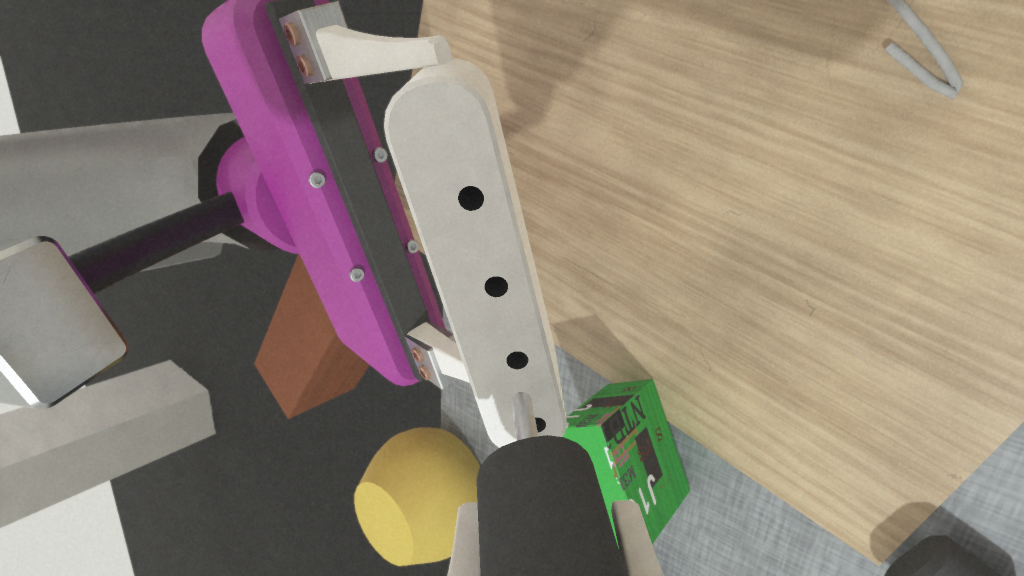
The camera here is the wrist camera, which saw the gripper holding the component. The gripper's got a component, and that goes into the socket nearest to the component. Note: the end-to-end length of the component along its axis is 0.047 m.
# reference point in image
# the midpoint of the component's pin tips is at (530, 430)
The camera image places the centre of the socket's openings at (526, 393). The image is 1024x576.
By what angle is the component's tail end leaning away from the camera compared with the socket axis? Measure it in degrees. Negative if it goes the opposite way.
0
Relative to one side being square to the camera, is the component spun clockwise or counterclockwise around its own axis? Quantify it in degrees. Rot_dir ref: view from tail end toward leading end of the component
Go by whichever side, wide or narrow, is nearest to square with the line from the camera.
Counterclockwise, 5°
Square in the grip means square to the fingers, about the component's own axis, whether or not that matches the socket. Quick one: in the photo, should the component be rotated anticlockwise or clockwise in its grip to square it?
It should be rotated clockwise in its grip.
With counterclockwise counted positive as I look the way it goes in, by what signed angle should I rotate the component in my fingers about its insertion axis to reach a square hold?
-14°
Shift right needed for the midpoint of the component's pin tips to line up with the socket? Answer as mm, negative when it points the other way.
-0.2
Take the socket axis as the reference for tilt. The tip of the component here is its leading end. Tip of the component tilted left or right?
Left
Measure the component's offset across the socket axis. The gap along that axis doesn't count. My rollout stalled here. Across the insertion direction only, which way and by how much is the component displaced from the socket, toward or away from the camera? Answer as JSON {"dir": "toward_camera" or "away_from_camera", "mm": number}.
{"dir": "away_from_camera", "mm": 7.6}
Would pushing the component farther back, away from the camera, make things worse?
Yes
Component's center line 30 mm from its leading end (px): (550, 548)
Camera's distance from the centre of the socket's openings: 12.4 cm
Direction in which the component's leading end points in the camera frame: [-0.09, -0.46, 0.88]
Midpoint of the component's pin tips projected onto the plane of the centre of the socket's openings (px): (529, 419)
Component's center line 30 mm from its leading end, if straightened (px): (538, 549)
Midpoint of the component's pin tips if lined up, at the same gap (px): (527, 404)
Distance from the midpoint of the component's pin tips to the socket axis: 7.6 mm
